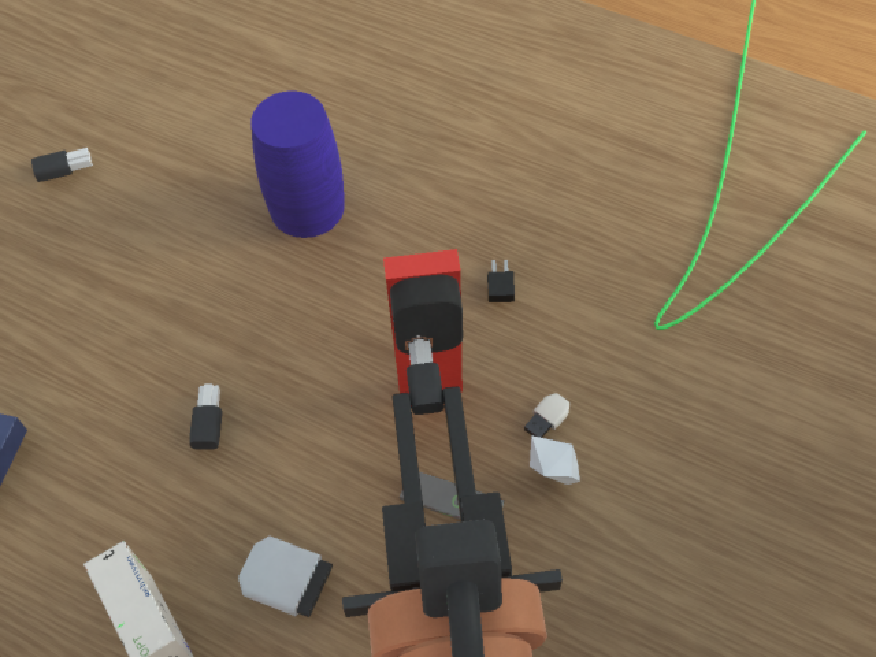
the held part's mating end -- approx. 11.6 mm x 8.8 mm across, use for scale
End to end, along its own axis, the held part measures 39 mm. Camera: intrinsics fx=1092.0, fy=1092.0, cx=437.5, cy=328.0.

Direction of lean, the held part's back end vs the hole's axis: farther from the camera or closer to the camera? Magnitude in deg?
0°

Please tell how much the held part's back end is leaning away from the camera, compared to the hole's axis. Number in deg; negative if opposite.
0

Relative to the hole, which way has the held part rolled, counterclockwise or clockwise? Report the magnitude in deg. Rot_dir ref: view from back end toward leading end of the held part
Hard to tell from this view: somewhere between 22° clockwise and 8° counterclockwise. A closer look or another angle would help.

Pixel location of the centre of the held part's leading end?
(419, 344)

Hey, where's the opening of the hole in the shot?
(419, 344)

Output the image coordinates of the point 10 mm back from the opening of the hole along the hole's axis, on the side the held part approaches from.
(421, 360)

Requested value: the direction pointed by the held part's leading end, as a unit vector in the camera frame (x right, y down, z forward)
[-0.13, -0.85, 0.51]

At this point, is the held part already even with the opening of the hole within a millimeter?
Yes

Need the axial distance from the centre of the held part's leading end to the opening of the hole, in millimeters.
0.2 mm

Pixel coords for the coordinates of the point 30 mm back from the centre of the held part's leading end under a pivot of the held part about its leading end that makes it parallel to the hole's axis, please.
(425, 393)

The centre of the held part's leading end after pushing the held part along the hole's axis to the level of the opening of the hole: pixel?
(419, 344)
